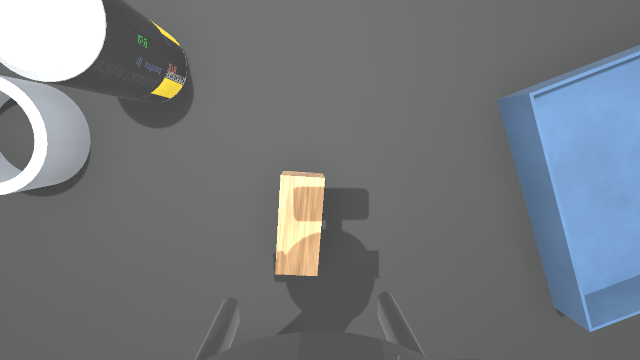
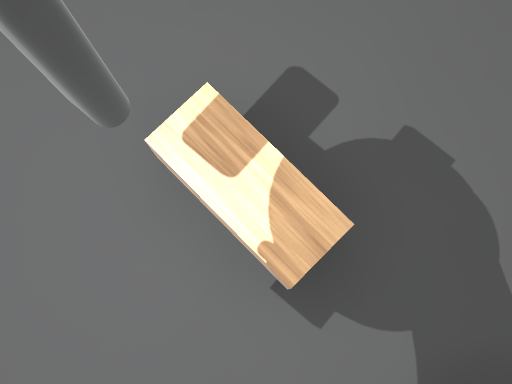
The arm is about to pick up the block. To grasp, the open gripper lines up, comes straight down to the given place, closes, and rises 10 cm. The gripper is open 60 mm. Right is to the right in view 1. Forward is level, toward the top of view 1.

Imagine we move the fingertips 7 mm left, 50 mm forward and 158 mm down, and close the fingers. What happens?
The fingers miss it, and close on air.

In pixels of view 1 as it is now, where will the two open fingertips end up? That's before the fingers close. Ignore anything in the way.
(266, 162) and (331, 161)

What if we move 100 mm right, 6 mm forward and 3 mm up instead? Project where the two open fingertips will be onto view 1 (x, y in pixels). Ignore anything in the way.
(470, 297) and (601, 291)

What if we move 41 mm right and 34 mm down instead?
(327, 273) and (434, 269)
